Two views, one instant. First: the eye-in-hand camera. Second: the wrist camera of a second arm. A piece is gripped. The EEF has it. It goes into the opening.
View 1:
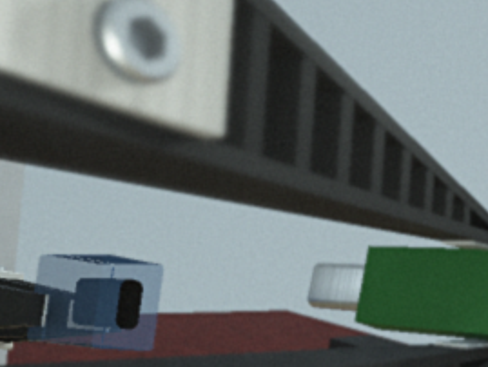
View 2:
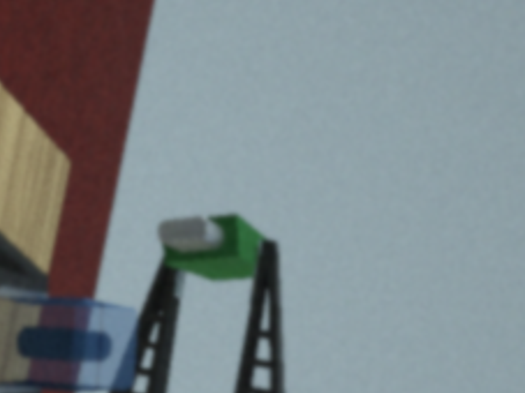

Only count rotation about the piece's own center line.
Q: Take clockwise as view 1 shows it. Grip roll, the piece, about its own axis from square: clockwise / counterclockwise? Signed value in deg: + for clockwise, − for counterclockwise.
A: 12

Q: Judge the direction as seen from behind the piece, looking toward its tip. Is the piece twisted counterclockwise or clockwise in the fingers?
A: Clockwise

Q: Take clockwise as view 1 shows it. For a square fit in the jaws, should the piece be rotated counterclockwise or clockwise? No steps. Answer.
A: Counterclockwise

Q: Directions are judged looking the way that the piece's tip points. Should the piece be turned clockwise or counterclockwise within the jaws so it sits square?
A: Counterclockwise
